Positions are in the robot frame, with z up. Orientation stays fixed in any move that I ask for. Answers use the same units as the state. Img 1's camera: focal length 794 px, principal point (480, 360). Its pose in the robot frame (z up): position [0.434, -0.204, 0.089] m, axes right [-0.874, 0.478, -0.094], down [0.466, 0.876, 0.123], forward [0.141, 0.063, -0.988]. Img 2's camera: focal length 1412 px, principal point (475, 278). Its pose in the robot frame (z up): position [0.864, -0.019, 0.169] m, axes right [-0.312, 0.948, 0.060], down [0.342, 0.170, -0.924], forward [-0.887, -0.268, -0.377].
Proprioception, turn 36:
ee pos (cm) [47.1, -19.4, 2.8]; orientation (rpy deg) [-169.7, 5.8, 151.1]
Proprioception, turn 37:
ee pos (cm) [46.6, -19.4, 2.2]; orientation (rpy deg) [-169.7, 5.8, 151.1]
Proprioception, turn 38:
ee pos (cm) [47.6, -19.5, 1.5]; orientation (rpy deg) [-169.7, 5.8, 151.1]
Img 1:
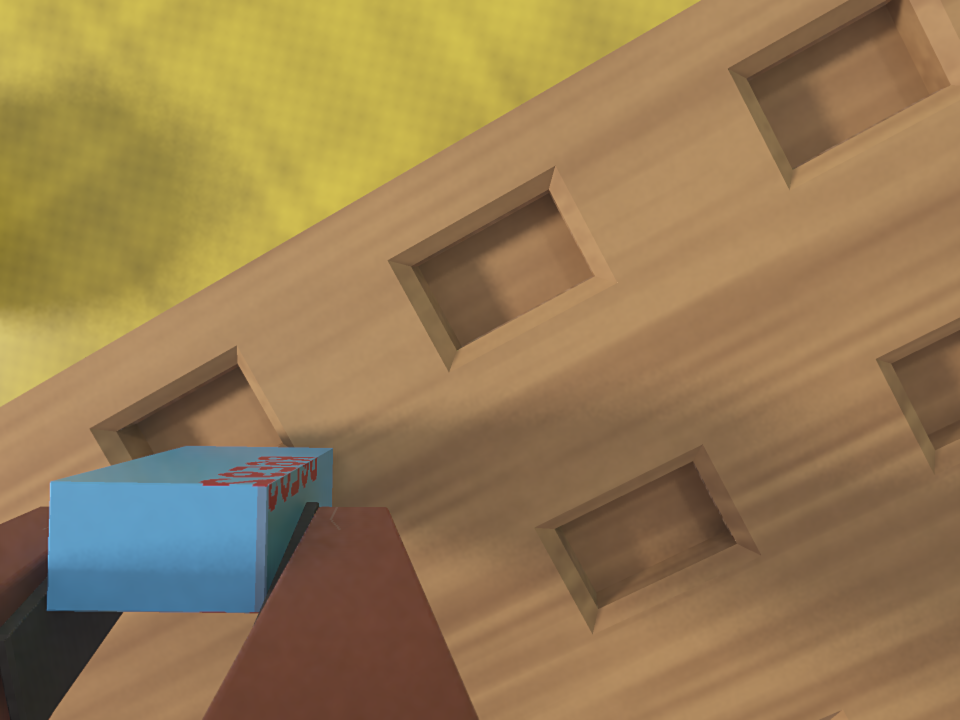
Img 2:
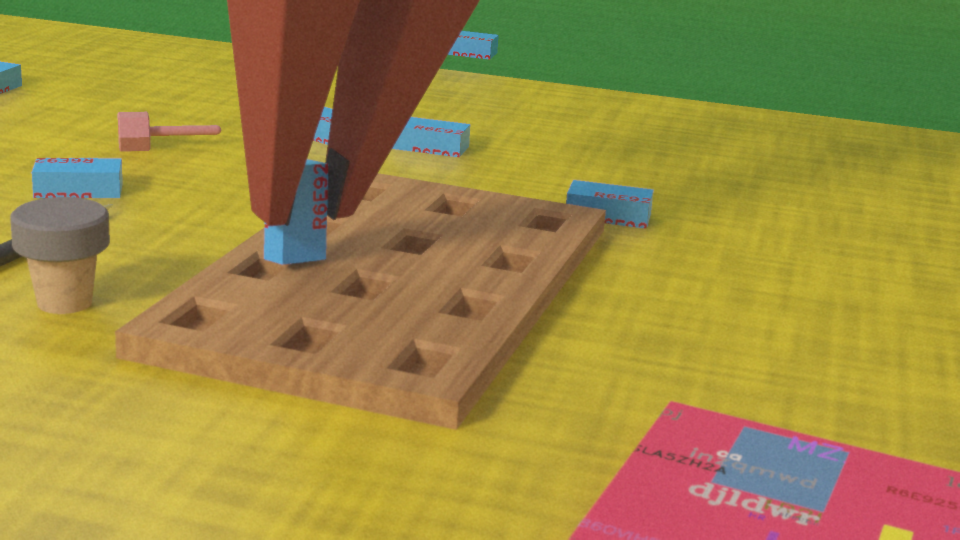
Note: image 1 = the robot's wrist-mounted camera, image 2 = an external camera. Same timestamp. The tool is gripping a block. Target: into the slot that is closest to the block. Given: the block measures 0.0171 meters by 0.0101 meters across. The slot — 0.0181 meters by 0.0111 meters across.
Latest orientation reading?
[-169.7, 5.8, 151.1]

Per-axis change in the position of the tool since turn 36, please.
[0.5, -0.1, -1.3]

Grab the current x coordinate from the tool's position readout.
47.6 cm

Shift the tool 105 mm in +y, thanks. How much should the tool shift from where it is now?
[0.0, 10.5, 0.0]

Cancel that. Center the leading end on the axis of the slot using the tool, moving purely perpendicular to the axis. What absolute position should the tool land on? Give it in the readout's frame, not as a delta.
[48.1, -20.4, 1.5]
